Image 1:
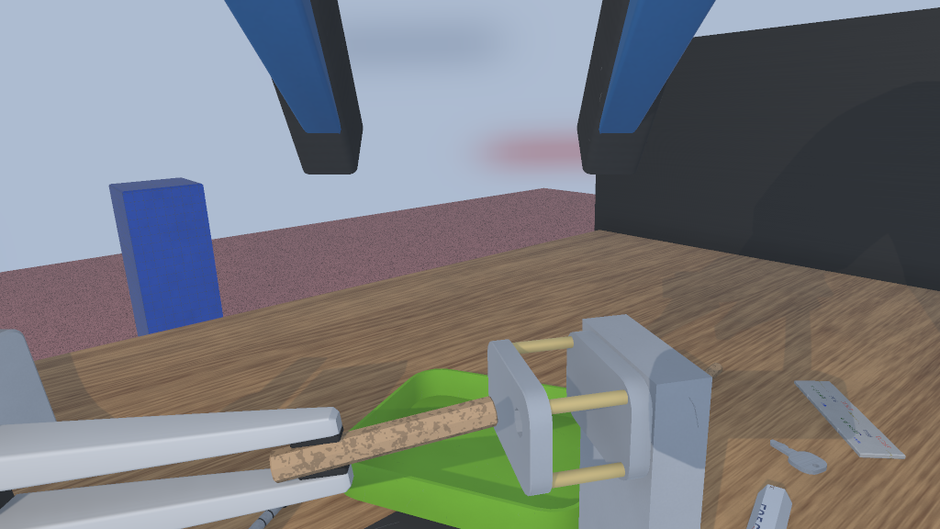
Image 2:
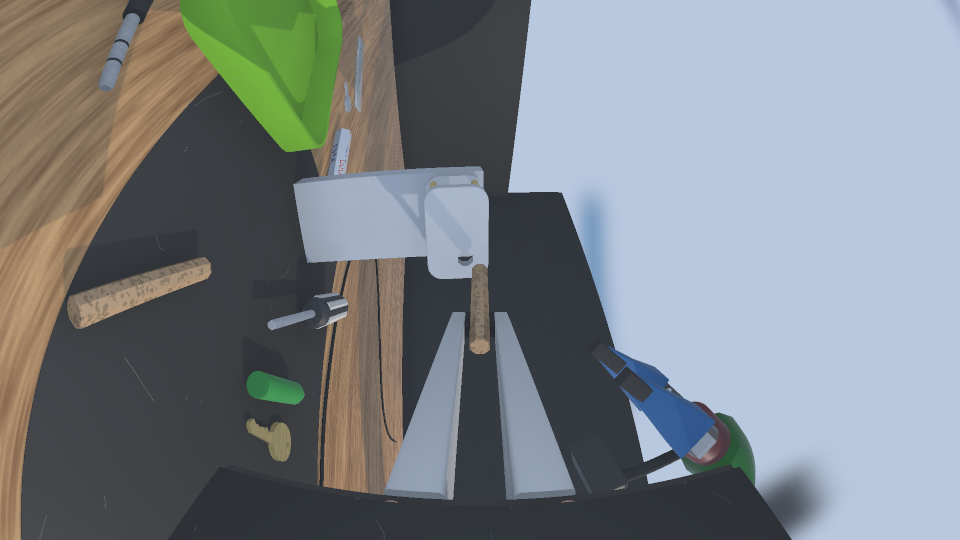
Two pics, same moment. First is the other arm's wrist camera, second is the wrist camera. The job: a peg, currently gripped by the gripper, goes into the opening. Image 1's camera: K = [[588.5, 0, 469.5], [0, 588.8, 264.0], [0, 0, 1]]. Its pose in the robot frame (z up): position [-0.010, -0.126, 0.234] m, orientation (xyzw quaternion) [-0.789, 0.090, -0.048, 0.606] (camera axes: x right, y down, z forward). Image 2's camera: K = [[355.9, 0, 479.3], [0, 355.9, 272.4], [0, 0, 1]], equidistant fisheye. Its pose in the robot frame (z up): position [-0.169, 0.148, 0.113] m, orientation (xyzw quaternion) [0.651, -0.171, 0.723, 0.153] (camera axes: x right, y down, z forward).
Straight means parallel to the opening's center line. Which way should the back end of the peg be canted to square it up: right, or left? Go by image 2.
It should be canted right.
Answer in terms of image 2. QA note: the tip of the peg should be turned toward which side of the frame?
Left
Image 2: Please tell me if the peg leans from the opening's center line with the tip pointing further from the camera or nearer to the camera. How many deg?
Nearer, 1°
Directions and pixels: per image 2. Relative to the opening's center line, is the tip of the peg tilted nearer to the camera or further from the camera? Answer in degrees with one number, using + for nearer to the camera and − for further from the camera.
+1
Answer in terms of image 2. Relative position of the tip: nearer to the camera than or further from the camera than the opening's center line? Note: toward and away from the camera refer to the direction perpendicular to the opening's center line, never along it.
Further
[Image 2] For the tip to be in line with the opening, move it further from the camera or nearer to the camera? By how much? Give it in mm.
Nearer, 5.3 mm
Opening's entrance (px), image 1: (518, 422)
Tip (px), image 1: (493, 410)
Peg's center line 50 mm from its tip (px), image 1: (346, 448)
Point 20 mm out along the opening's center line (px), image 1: (462, 430)
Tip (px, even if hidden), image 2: (479, 270)
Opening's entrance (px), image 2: (465, 258)
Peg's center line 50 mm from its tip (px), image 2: (479, 317)
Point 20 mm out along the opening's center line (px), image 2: (467, 272)
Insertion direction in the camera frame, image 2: [-0.10, -0.44, 0.89]
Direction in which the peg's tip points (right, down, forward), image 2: [0.00, -0.48, 0.88]
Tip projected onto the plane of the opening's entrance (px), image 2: (478, 263)
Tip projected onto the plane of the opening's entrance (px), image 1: (521, 407)
